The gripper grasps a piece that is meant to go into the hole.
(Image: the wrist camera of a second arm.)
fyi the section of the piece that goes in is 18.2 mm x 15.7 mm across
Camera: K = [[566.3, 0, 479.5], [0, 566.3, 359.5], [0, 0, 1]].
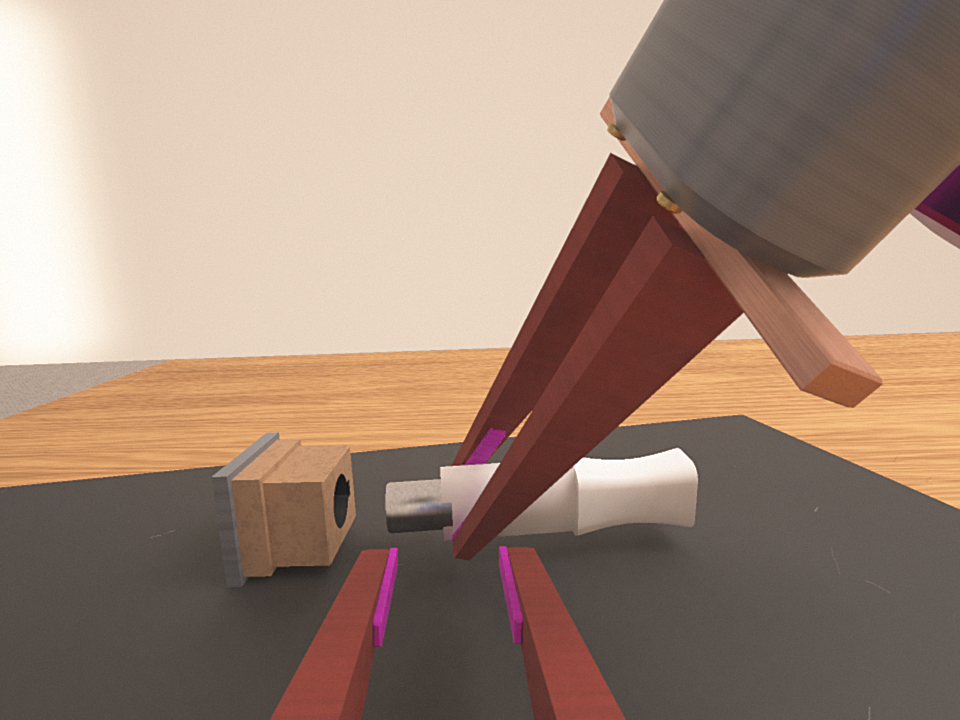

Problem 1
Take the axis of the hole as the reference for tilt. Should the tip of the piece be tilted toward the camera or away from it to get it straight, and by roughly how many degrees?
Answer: Away from the camera, 6°
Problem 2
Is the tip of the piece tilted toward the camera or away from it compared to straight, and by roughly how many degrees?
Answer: Toward the camera, 6°
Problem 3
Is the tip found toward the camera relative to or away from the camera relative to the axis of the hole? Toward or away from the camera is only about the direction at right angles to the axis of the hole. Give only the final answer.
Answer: toward
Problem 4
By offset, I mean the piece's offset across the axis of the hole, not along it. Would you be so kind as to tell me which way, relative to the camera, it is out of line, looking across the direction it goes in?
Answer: Toward the camera
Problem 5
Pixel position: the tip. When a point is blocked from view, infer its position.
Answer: [388, 507]
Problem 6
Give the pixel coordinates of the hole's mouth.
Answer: [341, 500]
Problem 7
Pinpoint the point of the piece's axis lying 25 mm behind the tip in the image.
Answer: [466, 502]
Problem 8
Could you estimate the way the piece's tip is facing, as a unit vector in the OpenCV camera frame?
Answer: [-1.00, 0.05, -0.07]
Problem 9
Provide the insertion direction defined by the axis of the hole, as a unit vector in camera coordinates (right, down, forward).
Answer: [-1.00, 0.03, 0.03]
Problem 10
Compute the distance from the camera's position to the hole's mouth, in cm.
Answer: 19.9 cm
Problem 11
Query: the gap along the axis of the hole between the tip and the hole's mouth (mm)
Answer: 17.0 mm
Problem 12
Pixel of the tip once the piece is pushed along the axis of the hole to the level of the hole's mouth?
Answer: [335, 509]
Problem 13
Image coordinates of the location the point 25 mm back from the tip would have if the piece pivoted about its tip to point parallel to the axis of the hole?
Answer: [466, 506]
